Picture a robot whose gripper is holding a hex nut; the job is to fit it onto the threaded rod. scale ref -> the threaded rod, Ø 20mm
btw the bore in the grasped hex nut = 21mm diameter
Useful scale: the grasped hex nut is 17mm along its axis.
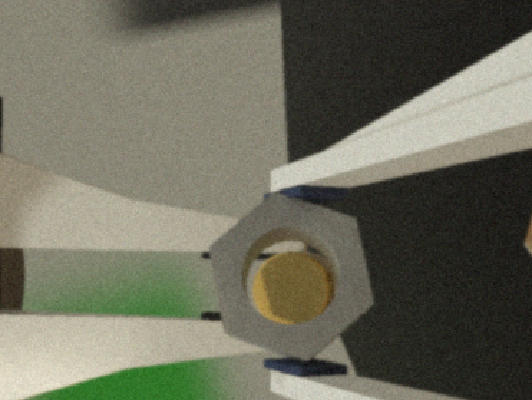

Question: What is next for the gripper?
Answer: Tilt the hex nut's tail end 4 degrees left and 8 degrees toward the bottom of the picture, pivoting on its leading end. Move the hex nut 1.2 mm left and 1.3 mm toward the bottom of the picture. Then guide it straight on.
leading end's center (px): (291, 285)
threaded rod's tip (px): (290, 289)
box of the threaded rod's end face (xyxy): [254, 254, 326, 325]
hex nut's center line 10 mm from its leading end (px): (290, 279)
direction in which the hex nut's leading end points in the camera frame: [0.01, 0.14, 0.99]
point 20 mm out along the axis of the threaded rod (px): (284, 290)
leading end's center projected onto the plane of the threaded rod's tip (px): (295, 285)
